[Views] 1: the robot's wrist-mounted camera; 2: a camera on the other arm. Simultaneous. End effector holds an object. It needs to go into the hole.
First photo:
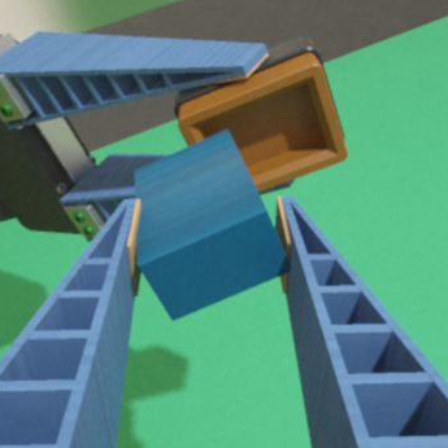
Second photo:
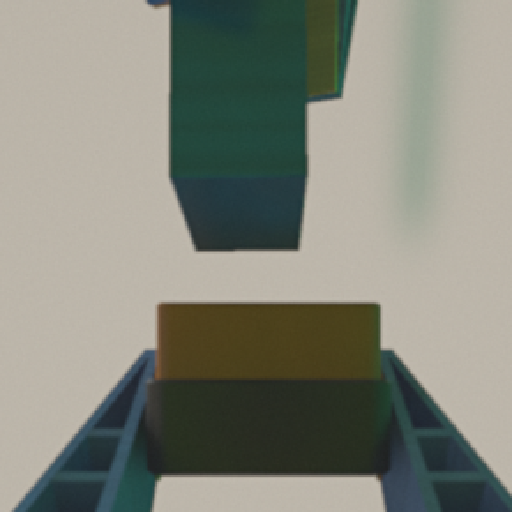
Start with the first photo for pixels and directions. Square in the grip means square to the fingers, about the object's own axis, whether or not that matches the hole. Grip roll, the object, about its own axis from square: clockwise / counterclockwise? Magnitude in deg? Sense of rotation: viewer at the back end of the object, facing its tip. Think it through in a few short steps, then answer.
Across its tip, its midline runs from [148, 194] to [238, 154]
Square in the fingers, that would run from [143, 178] to [242, 171]
So it's rolled about 22° counterclockwise
Final answer: 22° counterclockwise

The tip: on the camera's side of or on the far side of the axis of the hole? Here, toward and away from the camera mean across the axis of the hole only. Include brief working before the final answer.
The first photo: tip at [193, 174], hole at [264, 140]
The second photo: tip at [243, 220], hole at [268, 315]
Let g be the gap along the axis, d the offset away from the first photo's camera, and s the offset to the right in the first photo
s ≈ -21.1 mm
In the first photo it looks 4.3 mm out along the axis: 0.43 g + 0.89 d + 0.14 s = 4.3
In the second photo it looks 12.9 mm out along the axis: 1.0 g + 0.03 d - 0.09 s = 12.9
Solving: g = 10.9 mm, d = 2.9 mm
Final answer: Far side

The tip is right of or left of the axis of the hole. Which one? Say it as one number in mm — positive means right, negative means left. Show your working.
Tip at [193, 174], hole at [264, 140]
Gap along the axis ≈ 11.1 mm
Pushed straight in, it lands at [193, 156]
Its miss has a component of 72.2 px left
Scale that way ≈ 3.42 px/mm
Offset = 72.2 / 3.42 = 21.1 mm
Final answer: -21.1

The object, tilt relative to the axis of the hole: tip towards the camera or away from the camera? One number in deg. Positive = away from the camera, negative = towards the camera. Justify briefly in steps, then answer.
If it were straight, the object would be seen about 28° from end-on
It's seen about 25° from end-on
Its back end leans 28 - 25 = 3° towards the camera, so its tip points away from the camera
Final answer: 3

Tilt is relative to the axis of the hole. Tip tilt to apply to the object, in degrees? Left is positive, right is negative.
-8°
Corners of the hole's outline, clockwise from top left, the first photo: [197, 129], [308, 85], [329, 151], [226, 190]
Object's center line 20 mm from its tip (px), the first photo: [201, 208]
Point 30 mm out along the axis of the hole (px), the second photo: [268, 133]
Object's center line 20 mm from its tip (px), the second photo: [243, 81]
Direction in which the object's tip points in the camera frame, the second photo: [0.01, 0.99, -0.10]
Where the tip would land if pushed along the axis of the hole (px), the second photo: [243, 301]

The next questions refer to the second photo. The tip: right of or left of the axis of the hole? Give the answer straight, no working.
Left

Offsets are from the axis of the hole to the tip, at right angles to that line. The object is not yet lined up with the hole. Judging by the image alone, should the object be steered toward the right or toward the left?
Toward the right
